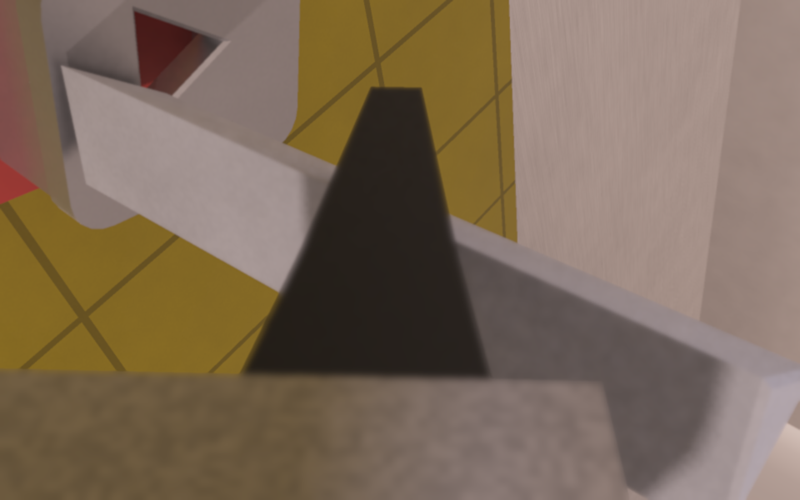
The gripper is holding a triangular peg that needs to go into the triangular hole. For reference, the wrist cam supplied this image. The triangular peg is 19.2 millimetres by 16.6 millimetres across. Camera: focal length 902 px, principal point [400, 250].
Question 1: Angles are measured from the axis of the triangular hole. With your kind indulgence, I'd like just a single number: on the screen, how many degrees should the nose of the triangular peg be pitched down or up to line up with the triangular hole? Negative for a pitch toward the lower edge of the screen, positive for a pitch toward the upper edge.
+4°

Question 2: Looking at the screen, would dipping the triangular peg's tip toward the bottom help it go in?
No

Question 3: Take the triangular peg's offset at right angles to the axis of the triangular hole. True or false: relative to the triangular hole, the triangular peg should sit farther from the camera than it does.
True

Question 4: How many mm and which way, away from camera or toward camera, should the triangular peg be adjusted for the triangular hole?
8 mm away from the camera.

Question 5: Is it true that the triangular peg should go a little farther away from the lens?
Yes

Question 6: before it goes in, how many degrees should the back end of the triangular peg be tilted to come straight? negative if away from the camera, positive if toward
-5°

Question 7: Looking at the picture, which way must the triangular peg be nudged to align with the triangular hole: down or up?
Up
